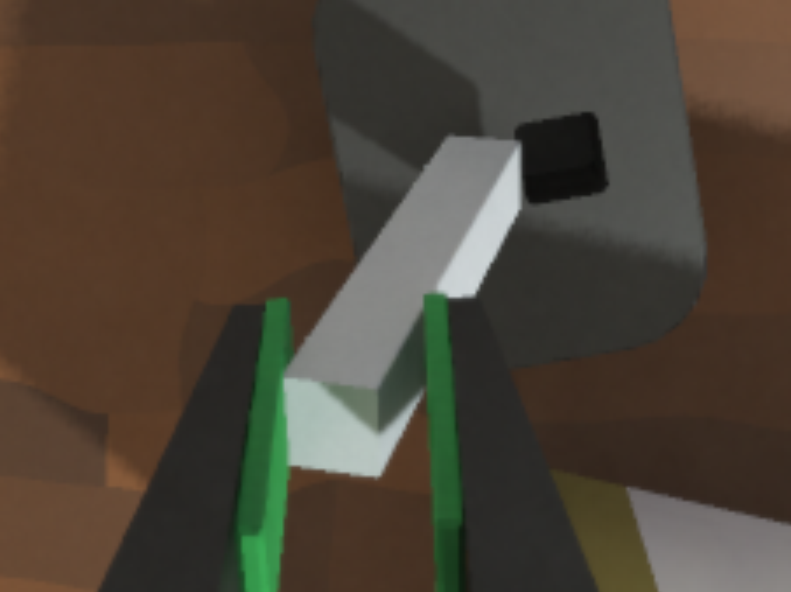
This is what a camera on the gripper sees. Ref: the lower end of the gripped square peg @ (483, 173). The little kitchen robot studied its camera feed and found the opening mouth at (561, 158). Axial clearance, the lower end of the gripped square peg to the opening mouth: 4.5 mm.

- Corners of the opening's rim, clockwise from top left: (512, 125), (596, 110), (609, 191), (527, 206)
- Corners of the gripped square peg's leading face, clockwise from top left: (445, 135), (520, 141), (520, 211), (447, 204)
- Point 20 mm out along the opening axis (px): (576, 192)
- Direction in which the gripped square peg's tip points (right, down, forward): [0.28, -0.40, 0.88]
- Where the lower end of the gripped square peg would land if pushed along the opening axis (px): (482, 165)
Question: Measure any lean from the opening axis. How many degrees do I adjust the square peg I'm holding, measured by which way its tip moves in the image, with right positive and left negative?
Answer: -15°
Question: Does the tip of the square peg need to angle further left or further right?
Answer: Further left
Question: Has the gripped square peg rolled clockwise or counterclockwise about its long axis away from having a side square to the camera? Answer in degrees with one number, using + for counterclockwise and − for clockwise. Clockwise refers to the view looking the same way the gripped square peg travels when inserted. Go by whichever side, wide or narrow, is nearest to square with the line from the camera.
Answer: 29
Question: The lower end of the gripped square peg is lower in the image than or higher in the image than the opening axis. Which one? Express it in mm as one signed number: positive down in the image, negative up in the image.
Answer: 1
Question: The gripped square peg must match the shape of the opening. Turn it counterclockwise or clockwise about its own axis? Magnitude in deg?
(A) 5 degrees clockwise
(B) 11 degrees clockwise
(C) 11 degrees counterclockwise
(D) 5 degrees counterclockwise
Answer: C
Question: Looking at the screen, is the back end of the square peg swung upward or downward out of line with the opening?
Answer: downward
